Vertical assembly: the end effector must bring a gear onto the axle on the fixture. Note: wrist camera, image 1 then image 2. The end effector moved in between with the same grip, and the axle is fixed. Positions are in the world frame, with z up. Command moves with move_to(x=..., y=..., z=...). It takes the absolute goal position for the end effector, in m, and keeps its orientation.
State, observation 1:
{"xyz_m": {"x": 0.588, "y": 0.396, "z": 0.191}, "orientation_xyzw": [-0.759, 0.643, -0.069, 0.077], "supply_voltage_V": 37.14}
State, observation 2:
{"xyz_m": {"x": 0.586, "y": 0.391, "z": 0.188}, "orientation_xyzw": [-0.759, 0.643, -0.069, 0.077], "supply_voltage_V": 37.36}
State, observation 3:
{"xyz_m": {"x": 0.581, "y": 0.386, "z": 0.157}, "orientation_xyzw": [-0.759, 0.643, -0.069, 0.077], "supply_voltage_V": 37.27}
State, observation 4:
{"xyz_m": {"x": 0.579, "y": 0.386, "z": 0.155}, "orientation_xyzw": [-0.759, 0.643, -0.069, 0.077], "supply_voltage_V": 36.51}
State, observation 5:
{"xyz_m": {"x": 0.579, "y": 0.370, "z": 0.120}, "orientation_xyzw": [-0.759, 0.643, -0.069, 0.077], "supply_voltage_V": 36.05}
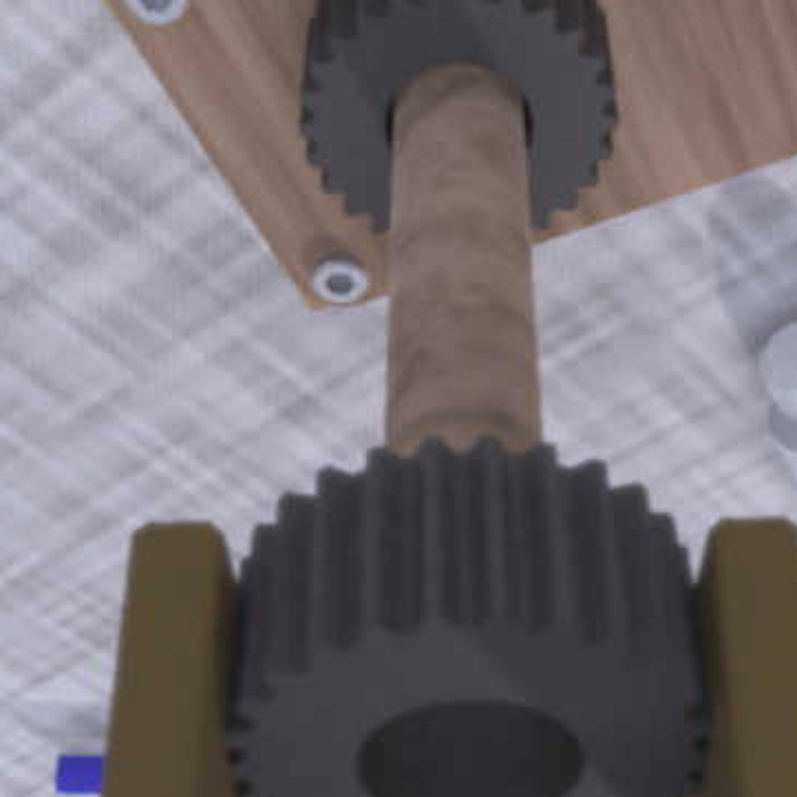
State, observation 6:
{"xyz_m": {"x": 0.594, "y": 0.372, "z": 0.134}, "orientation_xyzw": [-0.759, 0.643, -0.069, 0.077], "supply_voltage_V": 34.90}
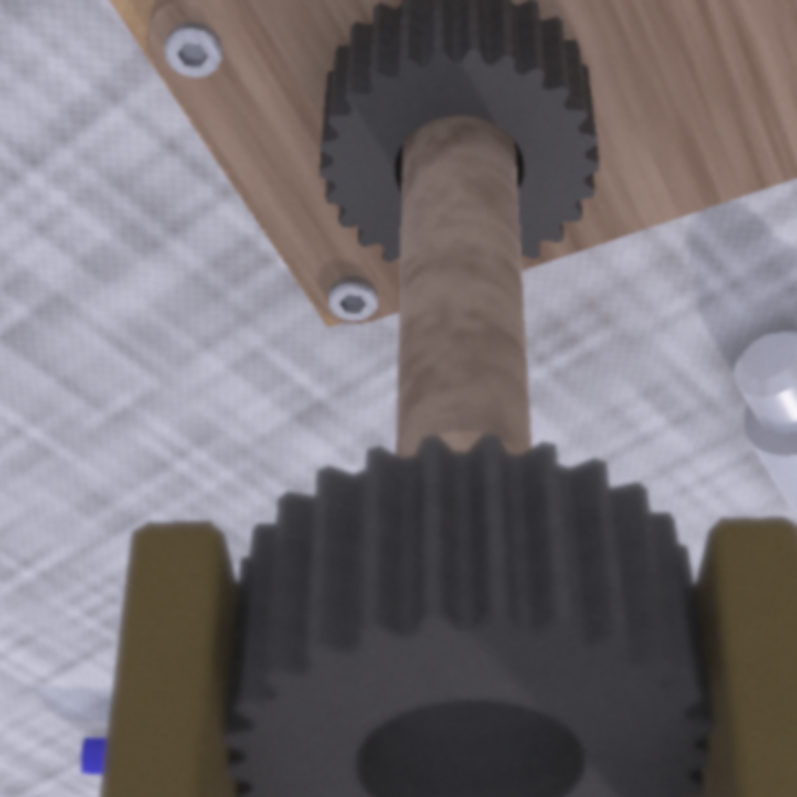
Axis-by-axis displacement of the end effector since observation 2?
{"x": 0.008, "y": -0.019, "z": -0.054}

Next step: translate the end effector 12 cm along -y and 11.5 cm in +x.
move_to(x=0.709, y=0.252, z=0.134)
